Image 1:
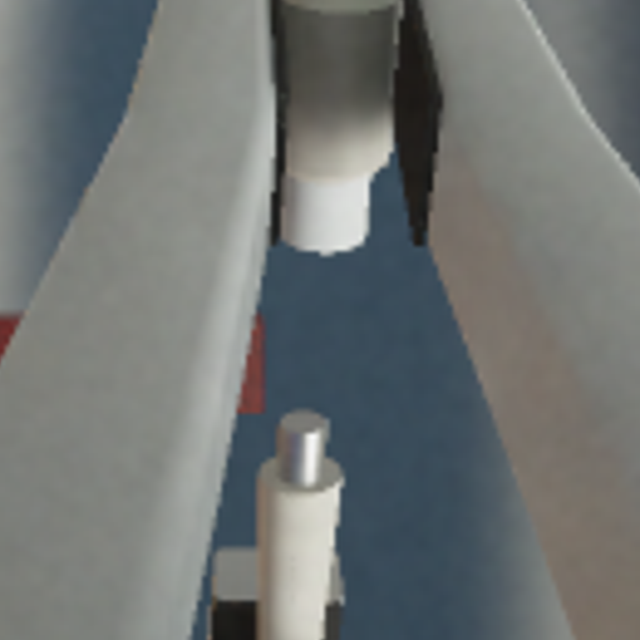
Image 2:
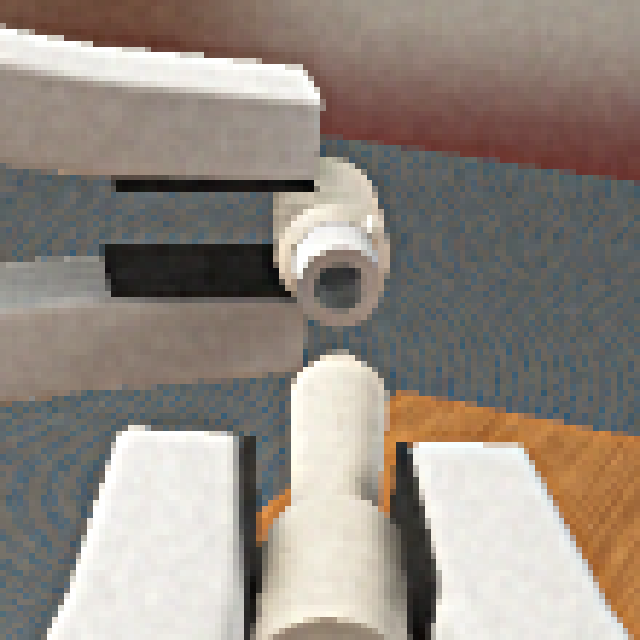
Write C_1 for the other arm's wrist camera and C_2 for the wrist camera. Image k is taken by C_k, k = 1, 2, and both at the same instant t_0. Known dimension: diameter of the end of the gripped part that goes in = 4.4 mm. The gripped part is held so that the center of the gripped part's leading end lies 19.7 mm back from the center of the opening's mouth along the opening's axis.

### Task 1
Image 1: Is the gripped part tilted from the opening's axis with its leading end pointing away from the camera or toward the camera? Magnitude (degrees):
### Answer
away, 4 deg
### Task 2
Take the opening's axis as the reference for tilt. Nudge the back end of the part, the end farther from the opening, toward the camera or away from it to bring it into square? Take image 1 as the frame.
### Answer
Away from it
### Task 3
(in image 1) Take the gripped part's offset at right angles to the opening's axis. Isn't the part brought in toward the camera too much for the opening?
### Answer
Yes
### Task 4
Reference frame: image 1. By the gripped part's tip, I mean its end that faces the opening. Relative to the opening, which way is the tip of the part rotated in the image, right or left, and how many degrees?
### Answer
Left, 2 degrees
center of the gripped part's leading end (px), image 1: (303, 421)
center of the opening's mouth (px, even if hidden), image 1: (320, 231)
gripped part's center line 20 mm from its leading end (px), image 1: (293, 592)
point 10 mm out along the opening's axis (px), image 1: (312, 326)
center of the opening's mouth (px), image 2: (340, 287)
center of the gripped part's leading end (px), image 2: (339, 375)
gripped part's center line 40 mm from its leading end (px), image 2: (330, 610)
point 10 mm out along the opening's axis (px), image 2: (347, 328)
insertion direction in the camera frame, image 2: [0.10, -0.30, 0.95]
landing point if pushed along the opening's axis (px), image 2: (324, 289)
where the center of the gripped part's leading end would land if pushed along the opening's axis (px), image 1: (319, 238)
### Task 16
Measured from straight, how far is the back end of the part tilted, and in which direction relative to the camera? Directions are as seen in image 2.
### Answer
3°, toward the camera
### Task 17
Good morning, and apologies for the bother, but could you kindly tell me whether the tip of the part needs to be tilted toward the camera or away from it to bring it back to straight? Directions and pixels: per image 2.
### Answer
Toward
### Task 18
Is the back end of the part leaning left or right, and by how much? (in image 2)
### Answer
Left, 4°
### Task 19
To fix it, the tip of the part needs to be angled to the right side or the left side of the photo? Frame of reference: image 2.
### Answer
It needs to be angled to the left side.
